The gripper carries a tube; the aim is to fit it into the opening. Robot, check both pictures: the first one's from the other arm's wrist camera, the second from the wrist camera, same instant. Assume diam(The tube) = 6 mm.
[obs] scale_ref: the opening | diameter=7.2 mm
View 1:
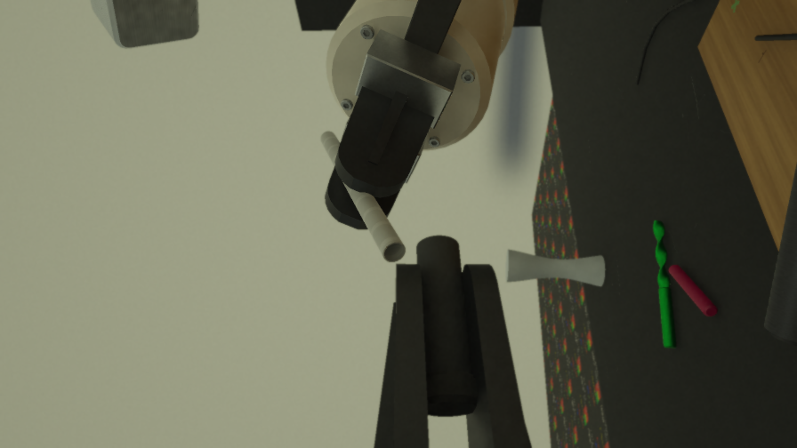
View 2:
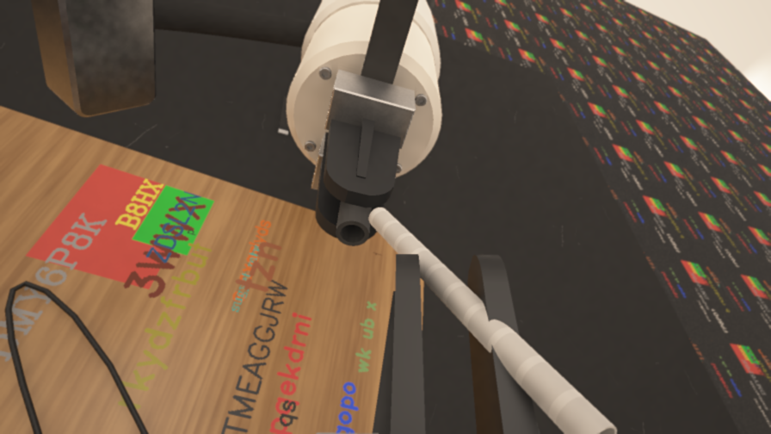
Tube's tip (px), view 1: (394, 252)
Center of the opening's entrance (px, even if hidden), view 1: (437, 247)
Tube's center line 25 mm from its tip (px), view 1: (366, 204)
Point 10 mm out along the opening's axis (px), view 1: (435, 213)
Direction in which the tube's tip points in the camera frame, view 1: [0.33, 0.50, -0.80]
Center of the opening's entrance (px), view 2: (352, 233)
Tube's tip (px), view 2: (378, 217)
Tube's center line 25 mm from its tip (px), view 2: (420, 259)
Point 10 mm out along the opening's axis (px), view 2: (349, 257)
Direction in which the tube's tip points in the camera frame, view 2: [-0.41, -0.40, 0.82]
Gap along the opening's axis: 1.9 mm
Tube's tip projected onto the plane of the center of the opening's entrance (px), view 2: (378, 212)
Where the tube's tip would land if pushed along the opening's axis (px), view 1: (394, 259)

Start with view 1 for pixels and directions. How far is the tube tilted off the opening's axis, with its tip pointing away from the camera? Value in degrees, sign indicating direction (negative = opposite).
-21

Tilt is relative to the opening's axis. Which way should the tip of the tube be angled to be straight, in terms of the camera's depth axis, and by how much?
Away from the camera, 21°

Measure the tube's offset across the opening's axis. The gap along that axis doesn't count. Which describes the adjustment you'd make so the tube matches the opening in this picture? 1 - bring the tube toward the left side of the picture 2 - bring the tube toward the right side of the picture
2

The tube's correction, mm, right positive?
10.5 mm

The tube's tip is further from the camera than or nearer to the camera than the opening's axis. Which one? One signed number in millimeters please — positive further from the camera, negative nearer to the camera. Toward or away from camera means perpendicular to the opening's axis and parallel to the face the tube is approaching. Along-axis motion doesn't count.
4.8

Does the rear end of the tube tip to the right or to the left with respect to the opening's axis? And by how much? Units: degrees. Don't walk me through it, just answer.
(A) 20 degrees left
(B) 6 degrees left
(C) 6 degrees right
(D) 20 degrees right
A

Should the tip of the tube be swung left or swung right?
It should be swung left.

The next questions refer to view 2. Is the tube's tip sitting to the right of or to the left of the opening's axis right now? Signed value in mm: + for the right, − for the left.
7.2

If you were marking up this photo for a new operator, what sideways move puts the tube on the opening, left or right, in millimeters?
Left, 7.2 mm
